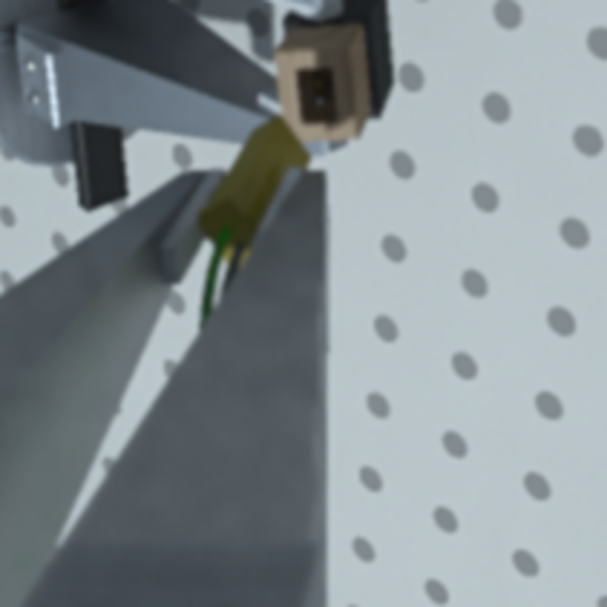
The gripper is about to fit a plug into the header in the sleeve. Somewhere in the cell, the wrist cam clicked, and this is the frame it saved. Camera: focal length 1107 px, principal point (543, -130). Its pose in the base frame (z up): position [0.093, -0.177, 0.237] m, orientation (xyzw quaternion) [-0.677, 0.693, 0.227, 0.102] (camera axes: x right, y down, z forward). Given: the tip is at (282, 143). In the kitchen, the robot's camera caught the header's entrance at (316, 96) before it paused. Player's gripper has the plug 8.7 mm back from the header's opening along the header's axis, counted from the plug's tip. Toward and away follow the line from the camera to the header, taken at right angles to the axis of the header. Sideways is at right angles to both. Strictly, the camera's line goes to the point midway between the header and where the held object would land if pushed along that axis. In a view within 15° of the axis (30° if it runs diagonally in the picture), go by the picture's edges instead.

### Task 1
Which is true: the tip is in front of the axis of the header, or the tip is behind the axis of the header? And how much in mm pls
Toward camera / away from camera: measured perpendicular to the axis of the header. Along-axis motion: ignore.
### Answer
5.5 mm behind
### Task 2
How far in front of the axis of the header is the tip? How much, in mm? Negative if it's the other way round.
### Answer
-5.5
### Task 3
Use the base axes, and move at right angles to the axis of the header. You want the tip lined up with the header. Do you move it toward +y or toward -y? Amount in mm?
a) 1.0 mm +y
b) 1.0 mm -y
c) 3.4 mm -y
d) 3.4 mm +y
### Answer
c
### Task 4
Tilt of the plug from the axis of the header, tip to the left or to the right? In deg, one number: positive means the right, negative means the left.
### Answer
-1
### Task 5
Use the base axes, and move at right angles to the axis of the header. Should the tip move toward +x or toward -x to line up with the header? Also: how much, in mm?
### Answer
4.0 mm +x
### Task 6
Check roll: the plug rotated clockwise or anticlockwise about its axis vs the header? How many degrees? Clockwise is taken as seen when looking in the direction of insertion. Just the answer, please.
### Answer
29° anticlockwise
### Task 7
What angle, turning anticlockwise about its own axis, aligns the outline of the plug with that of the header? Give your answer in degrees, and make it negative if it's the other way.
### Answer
-29
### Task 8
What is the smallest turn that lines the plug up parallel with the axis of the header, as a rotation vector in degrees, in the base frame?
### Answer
[0, 2, 1]
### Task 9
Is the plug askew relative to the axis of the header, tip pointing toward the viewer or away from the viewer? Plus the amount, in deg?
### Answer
2° toward
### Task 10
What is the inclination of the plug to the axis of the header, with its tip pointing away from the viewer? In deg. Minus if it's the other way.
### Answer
-2
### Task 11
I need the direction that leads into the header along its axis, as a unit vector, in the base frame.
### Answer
[0.01, 0.44, -0.90]
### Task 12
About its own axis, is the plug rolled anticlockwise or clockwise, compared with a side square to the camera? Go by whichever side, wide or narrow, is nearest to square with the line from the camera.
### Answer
clockwise
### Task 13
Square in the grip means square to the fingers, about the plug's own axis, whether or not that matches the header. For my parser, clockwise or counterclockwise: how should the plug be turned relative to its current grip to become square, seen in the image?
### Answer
clockwise
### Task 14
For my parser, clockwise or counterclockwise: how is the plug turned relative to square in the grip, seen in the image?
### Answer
counterclockwise
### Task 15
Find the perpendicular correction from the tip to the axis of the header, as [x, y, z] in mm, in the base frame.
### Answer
[4.0, -3.4, -1.6]
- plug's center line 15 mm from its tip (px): (256, 193)
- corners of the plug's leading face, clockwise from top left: (250, 129), (280, 112), (314, 158), (284, 175)
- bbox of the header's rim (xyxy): [294, 66, 338, 125]
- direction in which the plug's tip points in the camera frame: [0.01, -0.22, 0.97]
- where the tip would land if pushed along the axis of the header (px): (295, 121)
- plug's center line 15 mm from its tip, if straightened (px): (256, 189)
